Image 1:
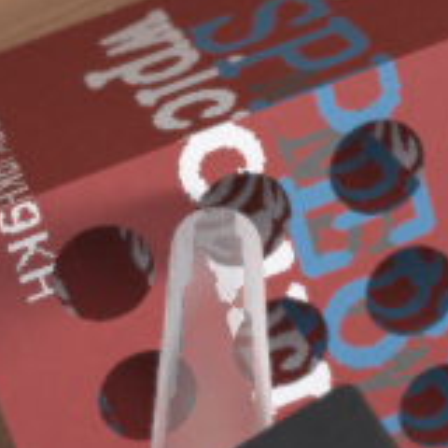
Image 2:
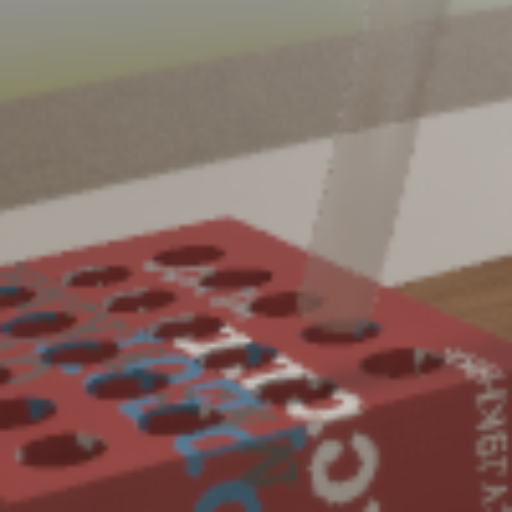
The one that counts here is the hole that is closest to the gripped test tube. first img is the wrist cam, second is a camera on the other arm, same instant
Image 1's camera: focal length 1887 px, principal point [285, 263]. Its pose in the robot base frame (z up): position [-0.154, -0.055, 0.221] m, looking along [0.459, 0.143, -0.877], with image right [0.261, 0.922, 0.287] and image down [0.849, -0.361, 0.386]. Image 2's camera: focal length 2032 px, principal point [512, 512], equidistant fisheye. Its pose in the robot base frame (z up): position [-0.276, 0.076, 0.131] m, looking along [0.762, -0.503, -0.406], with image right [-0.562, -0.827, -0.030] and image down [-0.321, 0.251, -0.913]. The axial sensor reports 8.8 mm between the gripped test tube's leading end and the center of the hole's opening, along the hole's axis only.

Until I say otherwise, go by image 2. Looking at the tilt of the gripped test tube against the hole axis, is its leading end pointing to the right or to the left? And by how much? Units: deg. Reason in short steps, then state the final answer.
Leading end at [331, 318]
30 mm back along its center line: [389, 82]
If it were straight, that would be at [317, 74]
The difference has a component of 71.1 px to the right
At about 8.66 px/mm, that's 71.1 / 8.66 = 8.2 mm
Its rear end leans asin(8.2 / 30) = 16° that way, so its leading end points to the left
Answer: Left, 16°
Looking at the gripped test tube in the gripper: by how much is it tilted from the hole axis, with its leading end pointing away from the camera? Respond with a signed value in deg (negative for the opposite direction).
3
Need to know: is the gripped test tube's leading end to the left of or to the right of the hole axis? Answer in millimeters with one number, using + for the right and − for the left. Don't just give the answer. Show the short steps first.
Leading end at [331, 318], hole at [294, 390]
Gap along the axis ≈ 8.8 mm
Pushed straight in, it lands at [336, 387]
Its miss has a component of 42.4 px to the right
Scale that way ≈ 8.21 px/mm
Offset = 42.4 / 8.21 = 5.2 mm
Answer: 5.2
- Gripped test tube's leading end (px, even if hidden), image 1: [216, 248]
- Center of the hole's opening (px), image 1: [242, 220]
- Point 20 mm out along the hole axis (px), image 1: [298, 297]
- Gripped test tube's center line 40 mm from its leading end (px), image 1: [214, 396]
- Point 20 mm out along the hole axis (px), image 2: [282, 232]
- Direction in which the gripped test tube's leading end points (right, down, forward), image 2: [-0.25, 0.87, 0.42]
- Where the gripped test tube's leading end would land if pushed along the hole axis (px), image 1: [195, 215]
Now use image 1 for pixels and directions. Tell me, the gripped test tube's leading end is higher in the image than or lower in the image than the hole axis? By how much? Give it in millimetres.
Higher, 1.1 mm
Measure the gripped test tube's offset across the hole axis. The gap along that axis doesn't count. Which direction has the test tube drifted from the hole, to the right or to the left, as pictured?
It has drifted to the left.
